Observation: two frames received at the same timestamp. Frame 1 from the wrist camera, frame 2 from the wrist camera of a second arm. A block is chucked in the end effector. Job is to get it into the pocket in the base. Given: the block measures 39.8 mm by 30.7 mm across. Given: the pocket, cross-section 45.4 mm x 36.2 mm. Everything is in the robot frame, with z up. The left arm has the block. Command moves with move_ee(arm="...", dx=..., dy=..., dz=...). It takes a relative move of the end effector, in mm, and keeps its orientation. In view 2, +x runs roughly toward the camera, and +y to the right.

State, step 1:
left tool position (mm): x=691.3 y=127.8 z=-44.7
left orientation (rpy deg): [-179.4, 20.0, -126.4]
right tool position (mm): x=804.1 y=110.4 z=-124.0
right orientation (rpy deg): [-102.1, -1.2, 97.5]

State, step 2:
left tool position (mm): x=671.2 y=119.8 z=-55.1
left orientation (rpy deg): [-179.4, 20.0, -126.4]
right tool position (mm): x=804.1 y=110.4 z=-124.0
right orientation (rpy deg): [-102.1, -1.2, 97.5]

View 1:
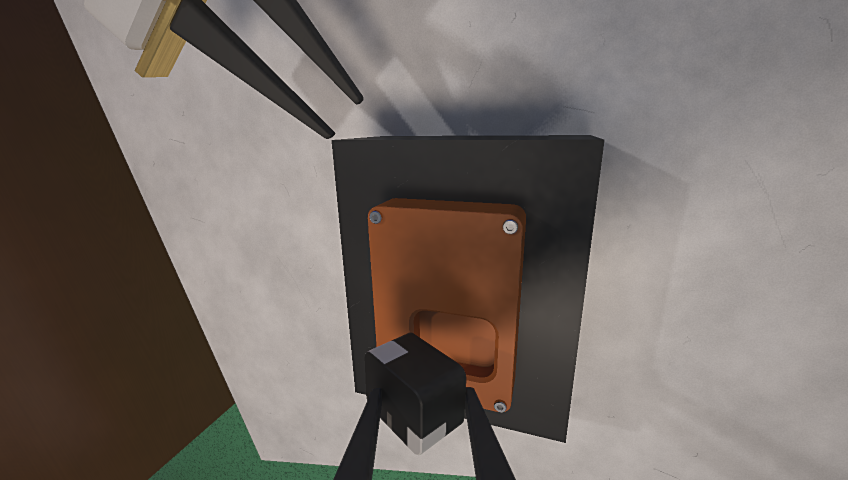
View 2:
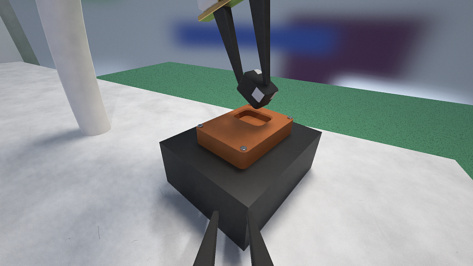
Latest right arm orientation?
[-102.1, -1.2, 97.5]
